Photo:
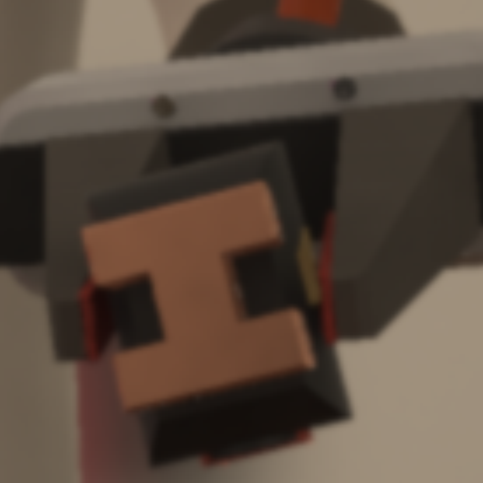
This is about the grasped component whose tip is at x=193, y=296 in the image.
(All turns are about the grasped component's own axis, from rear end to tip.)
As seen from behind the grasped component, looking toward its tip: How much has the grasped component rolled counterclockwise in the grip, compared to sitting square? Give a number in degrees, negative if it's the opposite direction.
-10
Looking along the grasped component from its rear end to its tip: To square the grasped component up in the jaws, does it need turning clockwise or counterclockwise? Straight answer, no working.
counterclockwise
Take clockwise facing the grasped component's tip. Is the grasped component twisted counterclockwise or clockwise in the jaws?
counterclockwise
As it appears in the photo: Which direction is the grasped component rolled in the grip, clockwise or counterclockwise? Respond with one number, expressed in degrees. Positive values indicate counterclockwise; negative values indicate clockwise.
10
